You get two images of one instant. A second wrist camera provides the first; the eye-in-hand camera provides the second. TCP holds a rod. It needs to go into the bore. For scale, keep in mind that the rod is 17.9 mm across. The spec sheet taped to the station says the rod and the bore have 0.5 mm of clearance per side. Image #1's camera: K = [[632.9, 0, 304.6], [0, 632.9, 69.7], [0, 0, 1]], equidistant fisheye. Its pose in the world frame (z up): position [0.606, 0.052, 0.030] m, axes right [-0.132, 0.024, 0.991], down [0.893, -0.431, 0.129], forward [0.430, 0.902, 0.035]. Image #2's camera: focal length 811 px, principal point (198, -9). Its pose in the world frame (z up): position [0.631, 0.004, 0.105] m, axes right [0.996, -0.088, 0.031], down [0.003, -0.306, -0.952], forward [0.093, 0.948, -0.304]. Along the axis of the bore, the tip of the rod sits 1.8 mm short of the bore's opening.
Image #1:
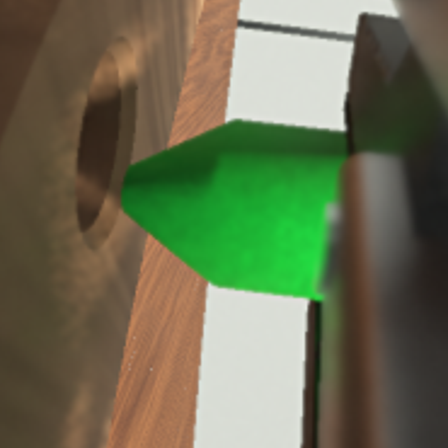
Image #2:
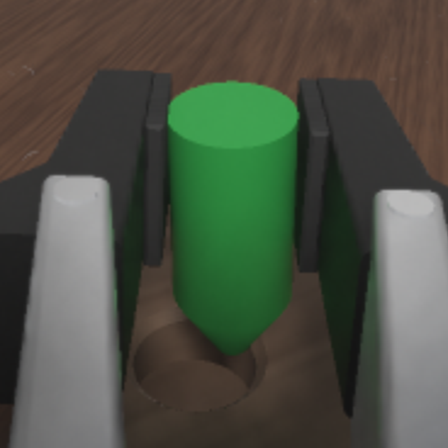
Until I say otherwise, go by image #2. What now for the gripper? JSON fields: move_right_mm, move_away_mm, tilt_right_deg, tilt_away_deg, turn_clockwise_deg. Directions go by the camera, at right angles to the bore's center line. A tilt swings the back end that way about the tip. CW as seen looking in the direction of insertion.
{"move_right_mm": -5.6, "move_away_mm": -1.1, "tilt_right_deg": 3, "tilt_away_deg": 4, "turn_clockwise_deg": 0}
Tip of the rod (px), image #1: (129, 189)
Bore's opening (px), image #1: (110, 143)
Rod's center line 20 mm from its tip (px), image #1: (313, 213)
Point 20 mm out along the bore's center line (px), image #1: (303, 170)
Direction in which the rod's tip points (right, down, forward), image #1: [-0.99, -0.11, 0.04]
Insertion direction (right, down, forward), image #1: [-0.99, -0.13, -0.04]
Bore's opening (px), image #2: (195, 354)
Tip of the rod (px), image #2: (232, 341)
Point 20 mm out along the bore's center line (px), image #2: (199, 242)
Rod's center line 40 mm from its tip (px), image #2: (231, 114)
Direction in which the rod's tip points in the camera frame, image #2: [0.02, 0.93, 0.36]
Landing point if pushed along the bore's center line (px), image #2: (231, 351)
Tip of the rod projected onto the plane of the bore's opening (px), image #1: (112, 186)
